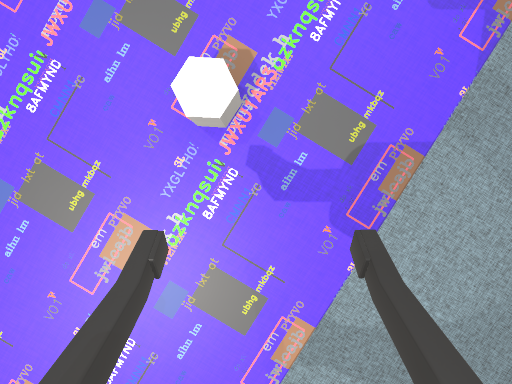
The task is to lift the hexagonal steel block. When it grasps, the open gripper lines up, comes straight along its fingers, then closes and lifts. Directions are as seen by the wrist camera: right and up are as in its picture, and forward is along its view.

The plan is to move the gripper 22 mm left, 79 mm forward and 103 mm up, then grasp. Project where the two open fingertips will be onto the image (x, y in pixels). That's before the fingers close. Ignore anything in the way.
[168, 80] and [285, 79]

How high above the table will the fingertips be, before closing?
15 mm

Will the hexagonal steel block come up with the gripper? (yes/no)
yes

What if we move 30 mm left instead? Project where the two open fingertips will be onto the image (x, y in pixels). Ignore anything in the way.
[100, 240] and [285, 239]

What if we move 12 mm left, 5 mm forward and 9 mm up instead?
[144, 218] and [323, 217]
